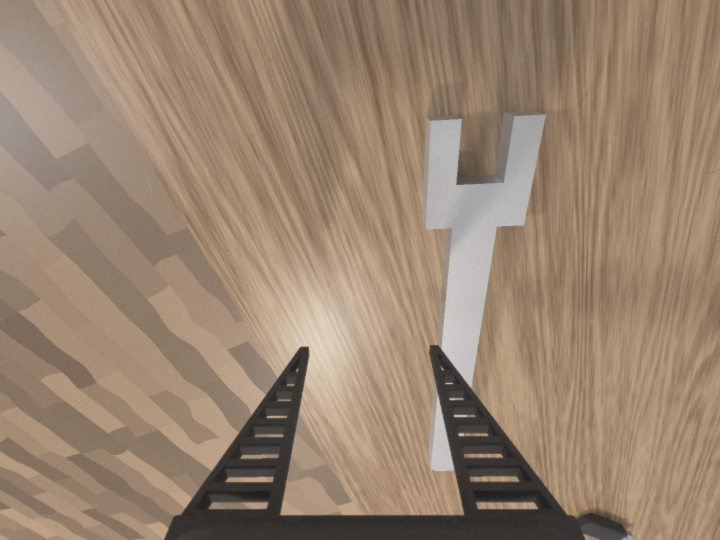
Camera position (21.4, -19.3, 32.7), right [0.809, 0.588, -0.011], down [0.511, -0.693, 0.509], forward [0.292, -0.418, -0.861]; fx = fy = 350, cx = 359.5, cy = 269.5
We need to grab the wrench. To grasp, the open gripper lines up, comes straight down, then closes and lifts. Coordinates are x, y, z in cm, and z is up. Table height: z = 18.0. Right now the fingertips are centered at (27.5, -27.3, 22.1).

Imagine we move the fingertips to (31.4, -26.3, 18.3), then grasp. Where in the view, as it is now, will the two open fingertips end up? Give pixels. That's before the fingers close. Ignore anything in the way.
(392, 321) and (486, 320)

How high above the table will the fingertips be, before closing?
0.3 cm

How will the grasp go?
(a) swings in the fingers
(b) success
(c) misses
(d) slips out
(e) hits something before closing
b
